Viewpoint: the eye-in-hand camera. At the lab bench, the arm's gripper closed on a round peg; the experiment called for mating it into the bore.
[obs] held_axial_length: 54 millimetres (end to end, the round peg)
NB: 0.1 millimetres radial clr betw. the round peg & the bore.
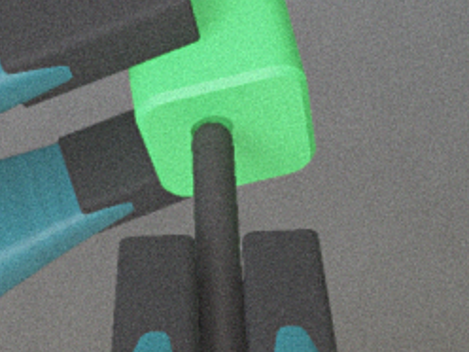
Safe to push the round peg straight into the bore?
Not yet. Tilt the round peg's rear end 7 deg right, pivoting on its tip. Shift the round peg 0.13 cm farther from the camera. Then slide it straight in.
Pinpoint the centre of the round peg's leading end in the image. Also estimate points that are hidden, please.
[211, 125]
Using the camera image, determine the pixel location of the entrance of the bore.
[212, 129]
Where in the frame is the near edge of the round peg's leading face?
[210, 120]
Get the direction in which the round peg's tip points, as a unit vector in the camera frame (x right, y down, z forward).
[-0.04, -0.90, 0.44]
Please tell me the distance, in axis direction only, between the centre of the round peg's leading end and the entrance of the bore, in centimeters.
0.02 cm
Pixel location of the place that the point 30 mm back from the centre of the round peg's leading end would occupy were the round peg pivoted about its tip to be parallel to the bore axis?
[245, 290]
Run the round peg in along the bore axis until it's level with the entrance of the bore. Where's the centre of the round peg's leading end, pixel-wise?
[211, 124]
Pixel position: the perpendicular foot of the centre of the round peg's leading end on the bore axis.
[212, 130]
